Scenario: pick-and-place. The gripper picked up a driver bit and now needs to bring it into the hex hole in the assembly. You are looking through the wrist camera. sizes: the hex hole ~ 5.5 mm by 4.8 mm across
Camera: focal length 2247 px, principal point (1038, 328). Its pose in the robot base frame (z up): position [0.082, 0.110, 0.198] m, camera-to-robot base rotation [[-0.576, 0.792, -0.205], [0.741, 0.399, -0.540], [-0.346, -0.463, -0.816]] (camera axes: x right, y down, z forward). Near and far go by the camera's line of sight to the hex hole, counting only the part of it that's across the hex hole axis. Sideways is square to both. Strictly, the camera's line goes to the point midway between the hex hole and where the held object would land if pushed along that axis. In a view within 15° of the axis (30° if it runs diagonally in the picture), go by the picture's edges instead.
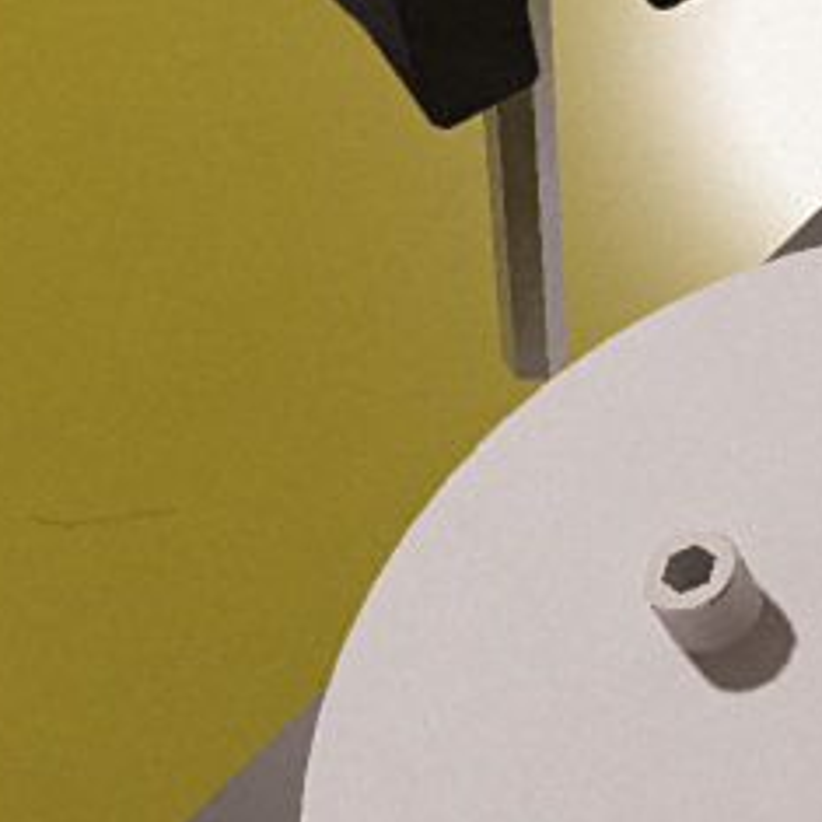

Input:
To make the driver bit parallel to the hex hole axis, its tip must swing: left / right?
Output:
right

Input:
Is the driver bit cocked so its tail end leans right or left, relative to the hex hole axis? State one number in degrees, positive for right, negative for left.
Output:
18.9

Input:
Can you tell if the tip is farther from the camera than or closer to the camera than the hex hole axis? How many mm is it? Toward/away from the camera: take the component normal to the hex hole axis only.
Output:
closer, 3.3 mm

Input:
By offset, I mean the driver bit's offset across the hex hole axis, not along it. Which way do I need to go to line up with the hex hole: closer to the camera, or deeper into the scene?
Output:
Deeper into the scene.

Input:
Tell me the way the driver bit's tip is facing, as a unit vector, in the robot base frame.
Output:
[0.48, -0.19, -0.86]

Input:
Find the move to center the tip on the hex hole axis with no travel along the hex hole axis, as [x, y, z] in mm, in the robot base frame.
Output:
[-2.7, -2.6, -0.6]

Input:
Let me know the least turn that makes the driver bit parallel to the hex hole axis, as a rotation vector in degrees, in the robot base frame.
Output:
[11, 16, 2]

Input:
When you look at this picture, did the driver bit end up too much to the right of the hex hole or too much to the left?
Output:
left

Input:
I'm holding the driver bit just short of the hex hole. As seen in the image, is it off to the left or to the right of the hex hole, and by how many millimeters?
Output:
To the left, 1.8 mm

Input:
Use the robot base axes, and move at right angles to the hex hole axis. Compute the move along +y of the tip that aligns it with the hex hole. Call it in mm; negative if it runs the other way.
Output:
-2.6

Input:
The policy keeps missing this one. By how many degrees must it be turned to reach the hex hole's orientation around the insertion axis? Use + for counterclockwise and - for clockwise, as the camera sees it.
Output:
13.8°

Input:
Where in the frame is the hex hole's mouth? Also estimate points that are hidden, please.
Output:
(688, 568)

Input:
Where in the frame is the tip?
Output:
(534, 361)

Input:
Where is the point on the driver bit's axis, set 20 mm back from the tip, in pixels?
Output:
(522, 168)

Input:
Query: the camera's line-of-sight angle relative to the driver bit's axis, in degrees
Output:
43.8°

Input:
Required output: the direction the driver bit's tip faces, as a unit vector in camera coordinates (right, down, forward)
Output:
[-0.12, 0.70, 0.70]

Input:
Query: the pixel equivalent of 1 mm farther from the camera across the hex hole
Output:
8.5

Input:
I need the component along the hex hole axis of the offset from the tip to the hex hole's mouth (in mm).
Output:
35.7 mm

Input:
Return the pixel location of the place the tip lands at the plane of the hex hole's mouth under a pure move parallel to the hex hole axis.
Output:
(686, 603)
